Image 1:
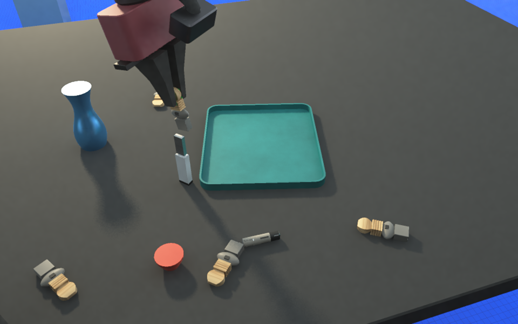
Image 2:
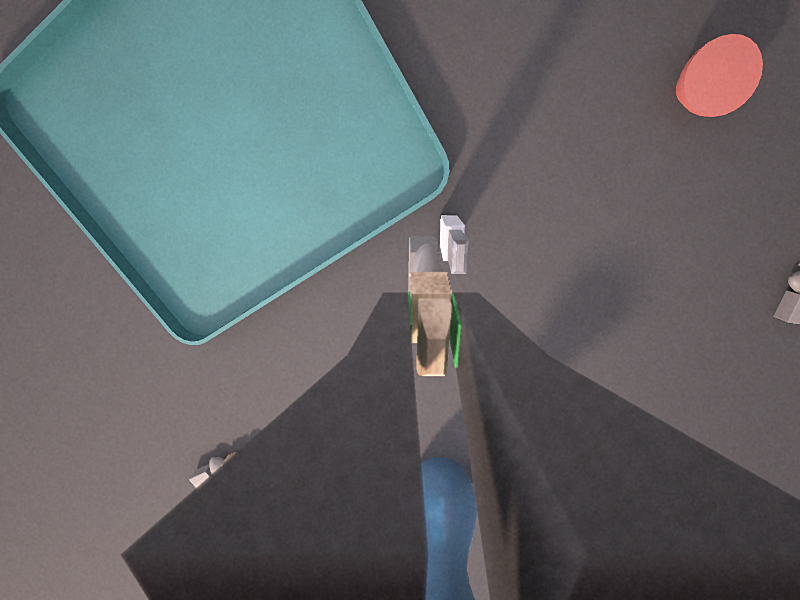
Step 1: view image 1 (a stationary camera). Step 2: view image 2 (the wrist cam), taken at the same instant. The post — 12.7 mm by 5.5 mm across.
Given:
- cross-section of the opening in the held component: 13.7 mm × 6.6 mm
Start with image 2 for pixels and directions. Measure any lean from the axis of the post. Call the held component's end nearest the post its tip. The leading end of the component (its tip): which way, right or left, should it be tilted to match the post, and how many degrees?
Right, 4°

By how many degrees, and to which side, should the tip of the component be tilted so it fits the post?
4° to the right

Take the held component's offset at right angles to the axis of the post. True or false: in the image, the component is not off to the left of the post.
False

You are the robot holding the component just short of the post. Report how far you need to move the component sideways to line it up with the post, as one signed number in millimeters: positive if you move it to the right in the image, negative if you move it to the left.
+13.9 mm

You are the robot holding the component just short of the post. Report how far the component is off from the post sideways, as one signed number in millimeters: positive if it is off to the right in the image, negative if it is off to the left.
-13.9 mm

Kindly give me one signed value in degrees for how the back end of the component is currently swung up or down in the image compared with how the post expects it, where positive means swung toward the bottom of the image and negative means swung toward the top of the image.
+10°

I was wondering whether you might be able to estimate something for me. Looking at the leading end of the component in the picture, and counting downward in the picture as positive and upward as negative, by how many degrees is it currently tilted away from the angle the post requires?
-10°

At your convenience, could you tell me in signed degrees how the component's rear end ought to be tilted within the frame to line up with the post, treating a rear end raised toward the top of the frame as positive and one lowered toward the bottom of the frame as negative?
+10°
